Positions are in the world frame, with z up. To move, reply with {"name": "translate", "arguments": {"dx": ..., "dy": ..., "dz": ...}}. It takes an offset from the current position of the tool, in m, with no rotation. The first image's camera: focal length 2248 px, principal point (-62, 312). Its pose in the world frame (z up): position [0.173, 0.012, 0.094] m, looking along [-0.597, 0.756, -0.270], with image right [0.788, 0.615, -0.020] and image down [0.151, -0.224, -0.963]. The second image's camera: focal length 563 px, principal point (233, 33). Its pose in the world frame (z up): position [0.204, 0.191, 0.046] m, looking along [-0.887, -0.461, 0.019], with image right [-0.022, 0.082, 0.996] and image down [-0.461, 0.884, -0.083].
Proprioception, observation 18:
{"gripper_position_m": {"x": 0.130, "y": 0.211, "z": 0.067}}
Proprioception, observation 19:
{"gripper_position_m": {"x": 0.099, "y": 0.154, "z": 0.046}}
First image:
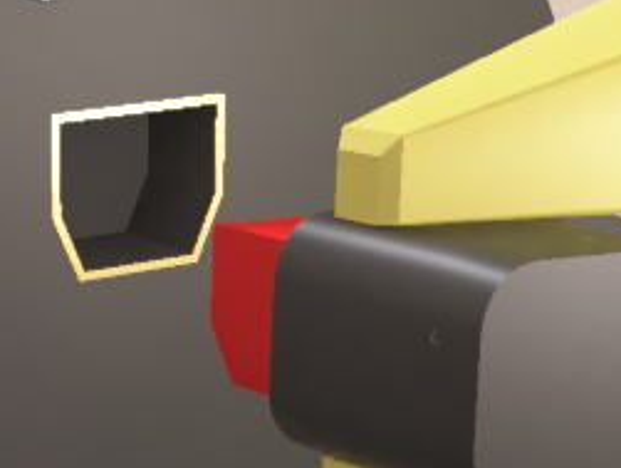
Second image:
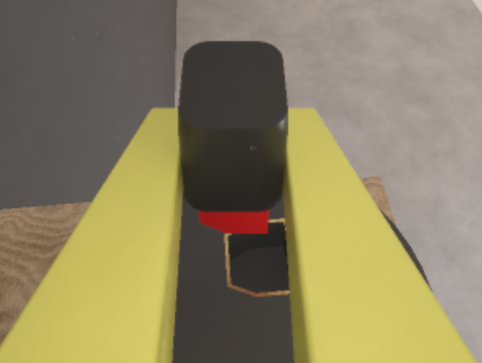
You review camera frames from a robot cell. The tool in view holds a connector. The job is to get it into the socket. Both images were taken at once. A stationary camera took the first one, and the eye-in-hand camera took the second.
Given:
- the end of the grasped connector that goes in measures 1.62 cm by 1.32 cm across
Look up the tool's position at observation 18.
{"x": 0.130, "y": 0.211, "z": 0.067}
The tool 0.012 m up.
{"name": "translate", "arguments": {"dx": 0.000, "dy": 0.000, "dz": 0.012}}
